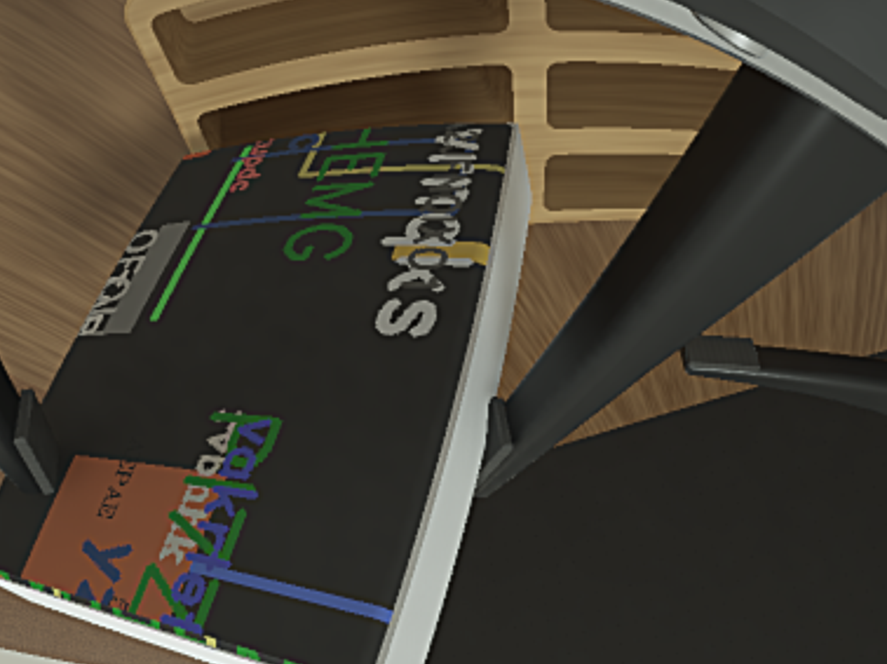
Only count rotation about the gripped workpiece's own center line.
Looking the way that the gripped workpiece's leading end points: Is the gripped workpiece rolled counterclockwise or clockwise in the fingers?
counterclockwise

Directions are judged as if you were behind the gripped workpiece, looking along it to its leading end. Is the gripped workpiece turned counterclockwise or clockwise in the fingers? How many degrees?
29° counterclockwise

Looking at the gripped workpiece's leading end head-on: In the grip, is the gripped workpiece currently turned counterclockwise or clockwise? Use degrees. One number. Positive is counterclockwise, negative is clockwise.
-29
